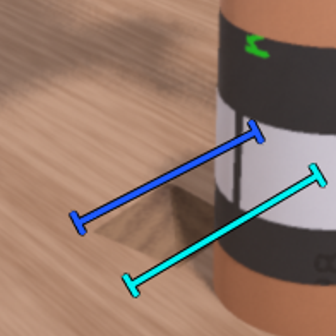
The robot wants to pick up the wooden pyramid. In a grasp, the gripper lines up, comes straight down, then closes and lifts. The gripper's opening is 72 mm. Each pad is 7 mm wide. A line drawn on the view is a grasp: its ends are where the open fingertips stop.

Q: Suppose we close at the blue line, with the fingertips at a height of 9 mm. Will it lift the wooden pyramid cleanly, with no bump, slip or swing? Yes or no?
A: No
